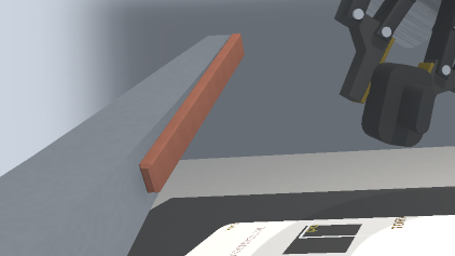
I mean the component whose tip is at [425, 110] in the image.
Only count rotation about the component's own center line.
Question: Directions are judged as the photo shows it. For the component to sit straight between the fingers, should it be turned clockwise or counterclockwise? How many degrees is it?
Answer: clockwise, 17 degrees
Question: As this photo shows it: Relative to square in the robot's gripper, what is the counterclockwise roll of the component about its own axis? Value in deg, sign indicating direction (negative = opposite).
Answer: 17
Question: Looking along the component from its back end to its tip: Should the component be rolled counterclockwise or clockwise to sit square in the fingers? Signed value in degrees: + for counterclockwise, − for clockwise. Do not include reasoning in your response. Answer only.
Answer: 17
